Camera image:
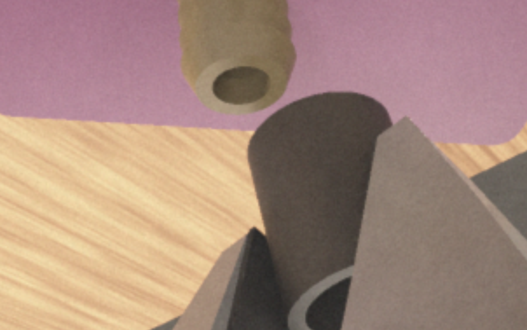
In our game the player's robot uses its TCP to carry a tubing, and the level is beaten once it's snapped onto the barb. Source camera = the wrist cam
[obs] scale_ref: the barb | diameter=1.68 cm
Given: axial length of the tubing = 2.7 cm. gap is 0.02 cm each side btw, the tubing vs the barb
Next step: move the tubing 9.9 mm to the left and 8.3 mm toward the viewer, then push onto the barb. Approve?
Not yet. Swing the tubing's rear end 6.0° to the left, pivoting on its leading end. Then make that move, and push it straight on.
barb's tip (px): (241,85)
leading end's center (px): (319,139)
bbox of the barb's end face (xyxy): [195, 54, 287, 114]
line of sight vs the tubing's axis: 54.5°
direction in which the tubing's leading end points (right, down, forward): [-0.27, -0.71, 0.65]
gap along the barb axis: 5.3 mm
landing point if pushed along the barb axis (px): (314,111)
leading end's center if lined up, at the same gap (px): (245,114)
